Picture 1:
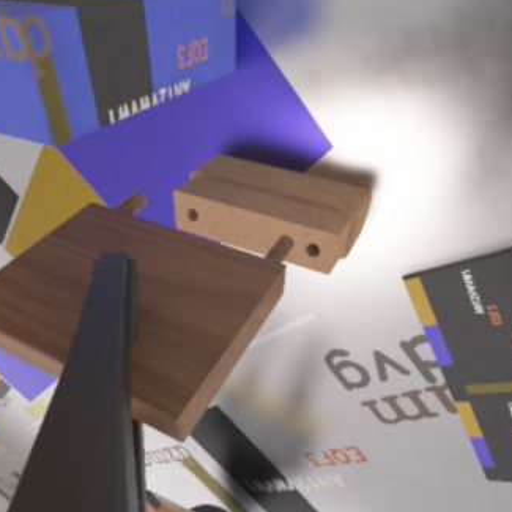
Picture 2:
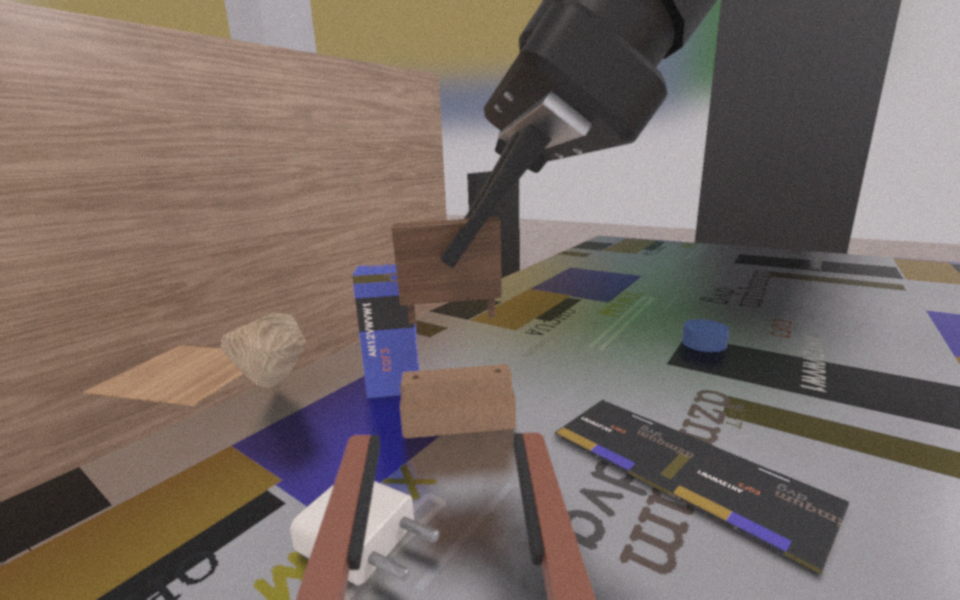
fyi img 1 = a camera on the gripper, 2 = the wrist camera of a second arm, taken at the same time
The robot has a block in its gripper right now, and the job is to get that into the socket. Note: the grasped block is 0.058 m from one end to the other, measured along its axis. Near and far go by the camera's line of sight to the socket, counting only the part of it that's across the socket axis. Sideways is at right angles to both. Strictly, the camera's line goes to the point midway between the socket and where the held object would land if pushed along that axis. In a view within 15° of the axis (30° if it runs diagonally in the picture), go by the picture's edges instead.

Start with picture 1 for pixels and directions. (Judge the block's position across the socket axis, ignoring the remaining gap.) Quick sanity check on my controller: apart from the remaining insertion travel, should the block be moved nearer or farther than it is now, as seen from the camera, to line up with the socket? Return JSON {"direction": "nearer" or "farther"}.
{"direction": "farther"}
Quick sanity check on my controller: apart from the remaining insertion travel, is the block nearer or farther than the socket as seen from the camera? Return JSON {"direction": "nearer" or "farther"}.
{"direction": "nearer"}
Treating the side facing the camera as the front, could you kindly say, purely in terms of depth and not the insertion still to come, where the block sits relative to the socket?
In front of it
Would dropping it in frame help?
Yes
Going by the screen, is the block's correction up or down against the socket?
The correction is down on the screen.
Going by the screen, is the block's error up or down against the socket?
The error is up on the screen.
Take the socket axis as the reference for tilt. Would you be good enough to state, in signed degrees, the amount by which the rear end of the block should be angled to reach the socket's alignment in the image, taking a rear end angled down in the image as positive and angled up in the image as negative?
-3°
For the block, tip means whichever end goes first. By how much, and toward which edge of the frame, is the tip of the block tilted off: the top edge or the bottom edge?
3° toward the top edge
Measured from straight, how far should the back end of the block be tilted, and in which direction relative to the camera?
5°, toward the camera
